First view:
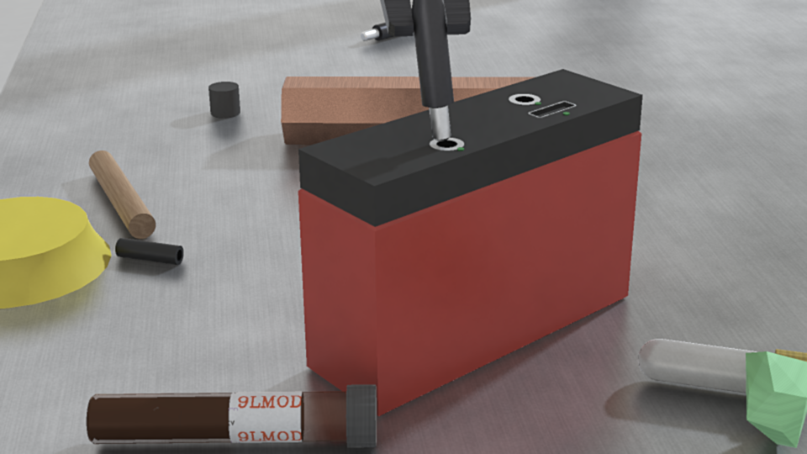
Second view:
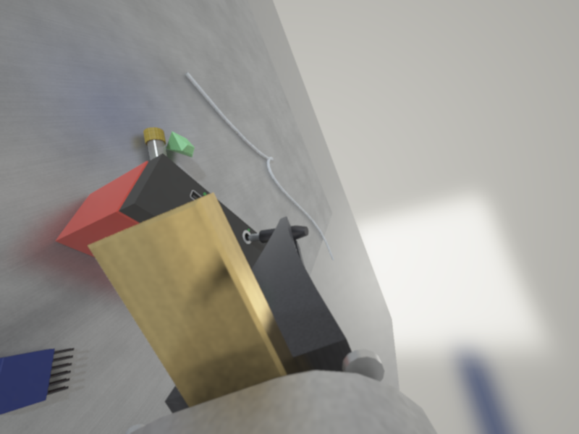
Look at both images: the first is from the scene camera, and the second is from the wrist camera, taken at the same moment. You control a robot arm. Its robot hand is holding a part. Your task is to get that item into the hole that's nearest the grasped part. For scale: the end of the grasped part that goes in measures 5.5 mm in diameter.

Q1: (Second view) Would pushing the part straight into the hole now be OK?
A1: No. Tilt the part's rear end 7 degrees up in the image and 3 degrees farther from the camera, pivoting on its tip. Move the part 1 mm up in the image and 1 mm closer to the camera. Then slide it straight in.
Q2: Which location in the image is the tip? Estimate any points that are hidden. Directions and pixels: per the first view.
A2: [441, 139]
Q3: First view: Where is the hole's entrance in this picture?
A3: [446, 144]
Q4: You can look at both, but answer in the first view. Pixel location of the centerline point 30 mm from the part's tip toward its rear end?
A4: [431, 38]
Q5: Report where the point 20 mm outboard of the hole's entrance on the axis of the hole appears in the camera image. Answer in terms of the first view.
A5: [447, 79]
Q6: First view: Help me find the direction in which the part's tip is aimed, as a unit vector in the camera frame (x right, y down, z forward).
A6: [0.11, 0.93, 0.36]
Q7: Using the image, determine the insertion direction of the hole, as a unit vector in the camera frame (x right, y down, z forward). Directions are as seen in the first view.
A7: [0.01, 0.90, 0.43]
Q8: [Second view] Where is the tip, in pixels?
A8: [250, 238]
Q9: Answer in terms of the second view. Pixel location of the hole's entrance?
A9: [247, 237]
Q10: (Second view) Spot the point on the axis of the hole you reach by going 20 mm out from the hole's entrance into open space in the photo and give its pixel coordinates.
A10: [270, 230]
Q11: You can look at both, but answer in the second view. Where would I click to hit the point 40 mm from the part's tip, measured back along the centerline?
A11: [299, 232]
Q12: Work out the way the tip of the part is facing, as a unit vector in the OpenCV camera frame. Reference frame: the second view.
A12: [-0.87, 0.15, 0.47]
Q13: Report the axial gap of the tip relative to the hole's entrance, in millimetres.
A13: 2 mm
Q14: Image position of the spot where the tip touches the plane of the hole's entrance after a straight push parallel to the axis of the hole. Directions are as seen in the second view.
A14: [248, 238]
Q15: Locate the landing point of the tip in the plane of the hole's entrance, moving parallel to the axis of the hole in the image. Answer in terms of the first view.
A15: [441, 144]
